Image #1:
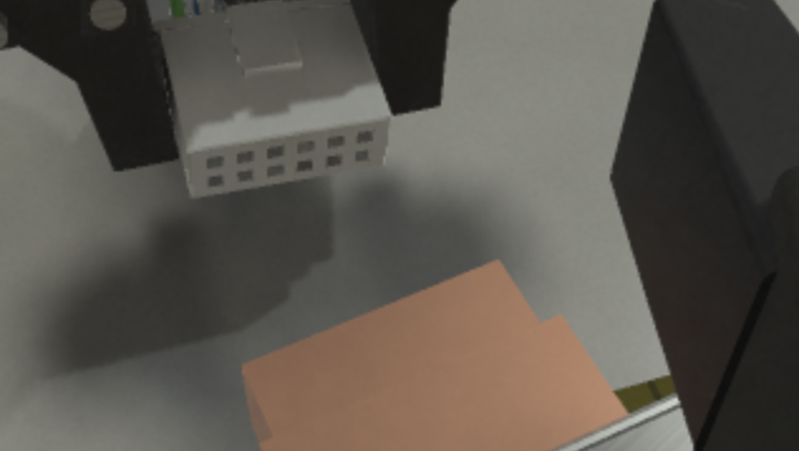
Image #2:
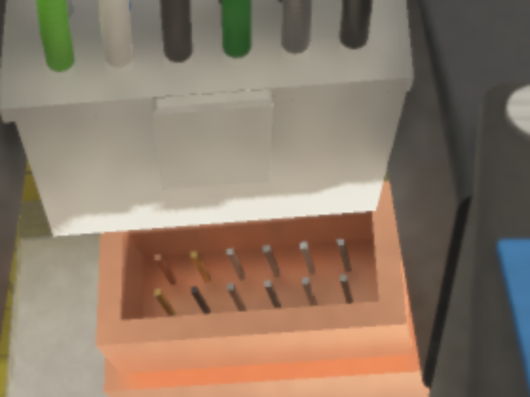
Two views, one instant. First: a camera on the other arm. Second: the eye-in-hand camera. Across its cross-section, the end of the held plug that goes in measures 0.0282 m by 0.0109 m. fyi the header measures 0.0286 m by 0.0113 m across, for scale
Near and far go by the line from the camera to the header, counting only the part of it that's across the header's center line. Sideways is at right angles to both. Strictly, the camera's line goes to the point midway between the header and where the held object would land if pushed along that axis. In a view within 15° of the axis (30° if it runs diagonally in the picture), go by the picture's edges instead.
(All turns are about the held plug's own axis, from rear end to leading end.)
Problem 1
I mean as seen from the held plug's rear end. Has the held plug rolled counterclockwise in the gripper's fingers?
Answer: yes

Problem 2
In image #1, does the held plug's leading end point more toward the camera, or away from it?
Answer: toward

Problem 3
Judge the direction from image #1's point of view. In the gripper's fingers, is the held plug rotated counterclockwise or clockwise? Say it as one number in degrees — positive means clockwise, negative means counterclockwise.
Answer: 4.2
